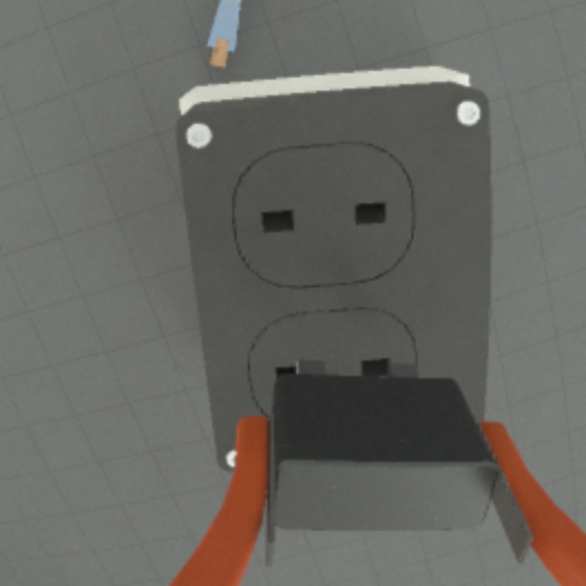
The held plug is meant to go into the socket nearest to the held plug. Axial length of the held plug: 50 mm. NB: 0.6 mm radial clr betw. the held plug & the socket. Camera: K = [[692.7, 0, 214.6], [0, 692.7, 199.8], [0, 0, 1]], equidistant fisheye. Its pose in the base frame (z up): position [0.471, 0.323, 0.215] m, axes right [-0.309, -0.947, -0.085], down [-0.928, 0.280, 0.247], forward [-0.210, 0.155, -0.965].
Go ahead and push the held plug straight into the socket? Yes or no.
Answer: No. Turn the held plug 8° counterclockwise, as seen from its rear end. Move the held plug 5.6 mm left and 5.0 mm away from the camera. Then push it straight in.
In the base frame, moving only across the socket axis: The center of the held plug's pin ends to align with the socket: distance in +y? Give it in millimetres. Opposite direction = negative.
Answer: 6.0
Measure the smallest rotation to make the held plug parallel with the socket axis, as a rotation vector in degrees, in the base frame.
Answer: [-1, 0, 0]
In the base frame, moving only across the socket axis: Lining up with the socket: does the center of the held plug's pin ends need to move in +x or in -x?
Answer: -x
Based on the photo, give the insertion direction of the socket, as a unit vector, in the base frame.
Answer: [0.00, 0.00, -1.00]
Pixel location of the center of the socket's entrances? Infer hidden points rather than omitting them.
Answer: [333, 371]
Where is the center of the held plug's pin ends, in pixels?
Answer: [355, 368]
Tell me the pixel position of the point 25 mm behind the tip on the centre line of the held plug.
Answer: [368, 424]
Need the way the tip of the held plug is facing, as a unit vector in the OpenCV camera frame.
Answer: [0.07, -0.25, 0.97]
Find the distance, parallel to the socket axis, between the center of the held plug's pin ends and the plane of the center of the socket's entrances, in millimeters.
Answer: 9.5 mm
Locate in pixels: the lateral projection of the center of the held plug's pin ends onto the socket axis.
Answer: [336, 390]
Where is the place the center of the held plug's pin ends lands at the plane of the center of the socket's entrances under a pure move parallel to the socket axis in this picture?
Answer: [351, 350]
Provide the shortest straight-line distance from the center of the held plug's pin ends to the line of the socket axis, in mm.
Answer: 7.5
